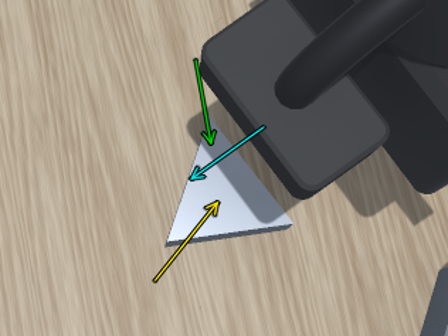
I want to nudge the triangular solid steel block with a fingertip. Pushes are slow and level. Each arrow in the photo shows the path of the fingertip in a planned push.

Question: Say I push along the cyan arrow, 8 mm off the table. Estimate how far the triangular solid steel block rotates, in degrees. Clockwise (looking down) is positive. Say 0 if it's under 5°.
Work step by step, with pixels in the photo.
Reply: The push goes from (263, 127) to (191, 178).
In the photo, it goes mostly left.
The center of mass is at (221, 196).
The push's line passes above the center of mass.
Pushing left, above the center of mass, turns it counterclockwise.
Answer: -29
